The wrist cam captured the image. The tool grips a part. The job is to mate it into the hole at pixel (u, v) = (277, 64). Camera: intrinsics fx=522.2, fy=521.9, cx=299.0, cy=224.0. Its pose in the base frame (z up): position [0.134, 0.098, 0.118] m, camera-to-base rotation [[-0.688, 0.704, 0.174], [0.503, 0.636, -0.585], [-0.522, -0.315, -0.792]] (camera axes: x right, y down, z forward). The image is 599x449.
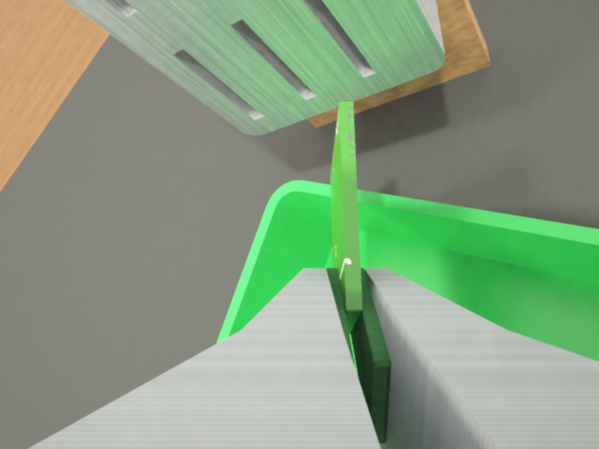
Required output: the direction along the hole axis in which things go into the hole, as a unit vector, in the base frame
[-0.57, -0.82, 0.00]
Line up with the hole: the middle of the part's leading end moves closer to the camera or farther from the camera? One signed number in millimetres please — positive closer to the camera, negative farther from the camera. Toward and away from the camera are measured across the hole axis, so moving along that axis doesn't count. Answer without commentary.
1.5
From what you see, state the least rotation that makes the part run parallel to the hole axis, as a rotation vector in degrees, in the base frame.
[0, 0, 2]
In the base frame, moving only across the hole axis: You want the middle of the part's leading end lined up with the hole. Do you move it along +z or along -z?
+z
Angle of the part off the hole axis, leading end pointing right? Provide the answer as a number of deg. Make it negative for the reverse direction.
1
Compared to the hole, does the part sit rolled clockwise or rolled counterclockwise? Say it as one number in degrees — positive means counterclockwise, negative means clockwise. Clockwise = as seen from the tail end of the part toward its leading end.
-31
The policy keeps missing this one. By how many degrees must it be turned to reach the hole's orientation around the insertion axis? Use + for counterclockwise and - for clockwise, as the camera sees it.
31°
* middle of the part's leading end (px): [340, 142]
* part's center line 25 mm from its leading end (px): [345, 283]
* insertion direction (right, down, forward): [-0.03, -0.92, 0.38]
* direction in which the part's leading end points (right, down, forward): [0.00, -0.93, 0.37]
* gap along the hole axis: 16.1 mm
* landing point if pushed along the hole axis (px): [335, 66]
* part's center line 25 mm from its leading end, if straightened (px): [349, 282]
